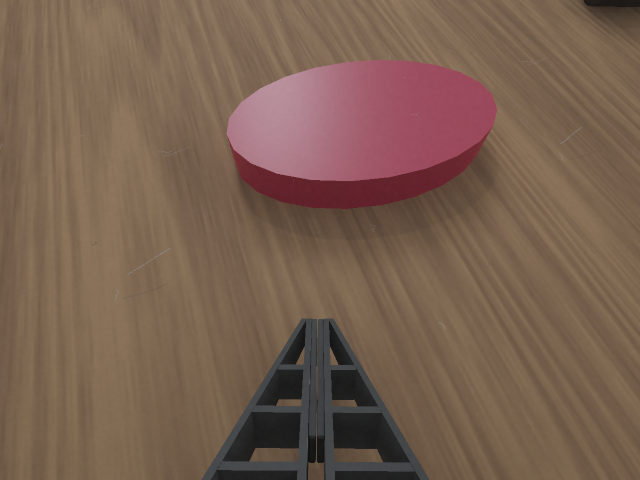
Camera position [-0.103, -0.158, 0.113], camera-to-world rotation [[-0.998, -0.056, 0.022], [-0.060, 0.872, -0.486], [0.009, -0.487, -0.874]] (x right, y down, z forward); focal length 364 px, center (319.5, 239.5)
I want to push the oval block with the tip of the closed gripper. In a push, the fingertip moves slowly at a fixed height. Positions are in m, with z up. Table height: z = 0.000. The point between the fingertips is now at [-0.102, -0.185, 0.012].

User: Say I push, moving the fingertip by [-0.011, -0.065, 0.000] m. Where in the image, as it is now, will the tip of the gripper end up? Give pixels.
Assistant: [358, 157]

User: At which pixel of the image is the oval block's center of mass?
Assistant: [362, 130]

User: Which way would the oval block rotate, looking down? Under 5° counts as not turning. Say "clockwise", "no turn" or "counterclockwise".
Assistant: no turn
